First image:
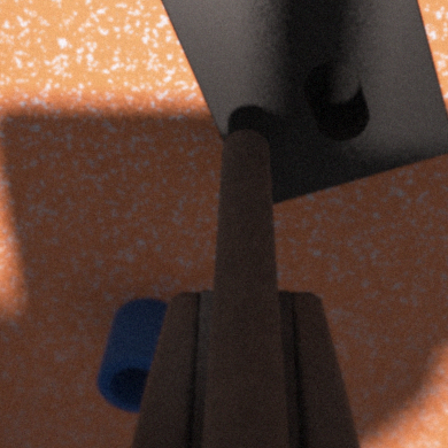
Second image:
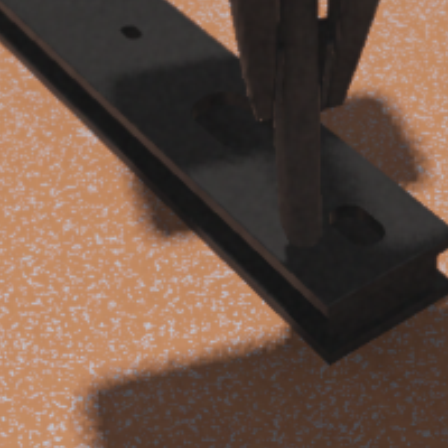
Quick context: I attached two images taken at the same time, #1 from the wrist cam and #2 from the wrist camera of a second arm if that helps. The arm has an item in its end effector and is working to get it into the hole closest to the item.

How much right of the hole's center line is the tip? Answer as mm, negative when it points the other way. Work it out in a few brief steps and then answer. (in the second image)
Tip at (300, 229), hole at (356, 224)
Gap along the axis ≈ 8.0 mm
Pushed straight in, it lands at (301, 259)
Its miss has a component of 55.9 px left
Scale that way ≈ 4.74 px/mm
Offset = 55.9 / 4.74 = 11.8 mm
Final answer: -11.8

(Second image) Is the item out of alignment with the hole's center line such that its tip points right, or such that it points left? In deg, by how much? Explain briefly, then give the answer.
Tip at (300, 229)
30 mm back along its center line: (295, 96)
If it were straight, that would be at (291, 96)
The difference has a component of 3.9 px right
At about 5.72 px/mm, that's 3.9 / 5.72 = 0.7 mm
Its tail end leans asin(0.7 / 30) = 1° that way, so its tip points left
Final answer: left, 1 degree

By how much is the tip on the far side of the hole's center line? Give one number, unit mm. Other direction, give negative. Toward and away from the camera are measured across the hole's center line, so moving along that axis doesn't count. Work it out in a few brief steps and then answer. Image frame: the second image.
The second image: tip at (300, 229), hole at (356, 224)
The first image: tip at (245, 163), hole at (337, 102)
Let g be the gap along the axis, d the offset away from the second image's camera, and s the offset to the right in the second image
s ≈ -11.8 mm
In the second image it looks -0.9 mm out along the axis: 0.75 g + 0.66 d + 0.02 s = -0.9
In the first image it looks 5.7 mm out along the axis: 0.45 g - 0.76 d + 0.47 s = 5.7
Solving: g = 8.0 mm, d = -10.1 mm
Final answer: -10.1

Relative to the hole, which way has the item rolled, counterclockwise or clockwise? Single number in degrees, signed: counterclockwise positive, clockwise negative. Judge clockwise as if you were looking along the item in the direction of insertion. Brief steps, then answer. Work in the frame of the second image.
Across its tip, its midline runs from (287, 232) to (312, 226)
Matched to the hole, that would run from (289, 235) to (310, 224)
So it's rolled about 20° clockwise
Final answer: -20
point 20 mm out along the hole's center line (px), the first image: (353, 170)
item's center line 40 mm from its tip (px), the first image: (245, 390)
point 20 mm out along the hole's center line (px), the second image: (356, 145)
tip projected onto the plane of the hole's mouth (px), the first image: (246, 137)

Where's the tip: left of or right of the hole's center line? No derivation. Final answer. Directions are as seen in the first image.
left

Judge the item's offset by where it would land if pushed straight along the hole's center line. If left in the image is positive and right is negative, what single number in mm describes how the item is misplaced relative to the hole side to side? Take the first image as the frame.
+14.8 mm
